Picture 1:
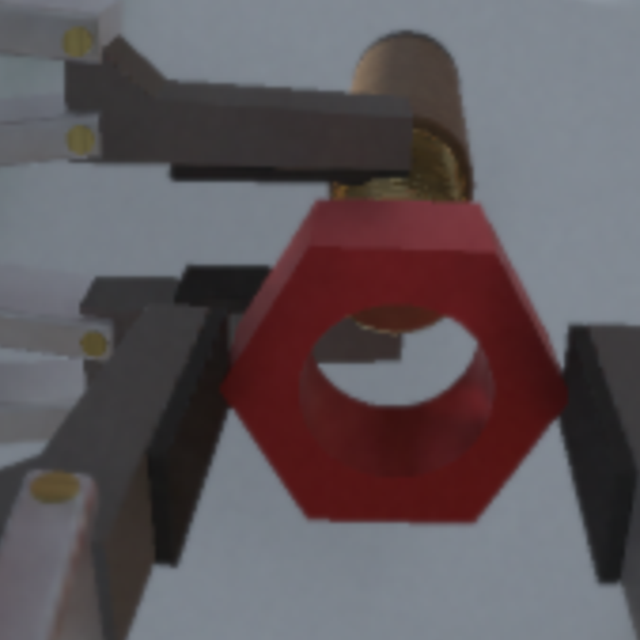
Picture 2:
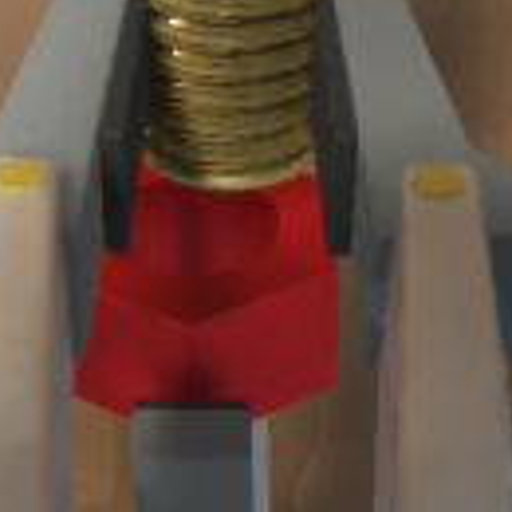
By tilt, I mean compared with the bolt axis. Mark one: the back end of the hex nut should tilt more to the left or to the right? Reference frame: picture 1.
left
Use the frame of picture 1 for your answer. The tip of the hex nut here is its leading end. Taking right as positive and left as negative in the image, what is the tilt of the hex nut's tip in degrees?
-2°
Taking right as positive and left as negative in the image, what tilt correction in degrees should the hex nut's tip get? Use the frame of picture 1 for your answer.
2°
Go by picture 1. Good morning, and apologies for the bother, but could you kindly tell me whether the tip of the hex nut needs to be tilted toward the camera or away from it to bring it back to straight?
Toward
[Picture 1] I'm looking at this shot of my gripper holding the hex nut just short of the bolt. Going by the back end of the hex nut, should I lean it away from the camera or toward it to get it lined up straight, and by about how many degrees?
Away from the camera, 2°
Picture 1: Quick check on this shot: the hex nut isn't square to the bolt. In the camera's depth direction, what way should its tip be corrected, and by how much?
Toward the camera, 2°
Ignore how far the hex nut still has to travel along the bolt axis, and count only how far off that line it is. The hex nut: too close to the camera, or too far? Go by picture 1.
Too far
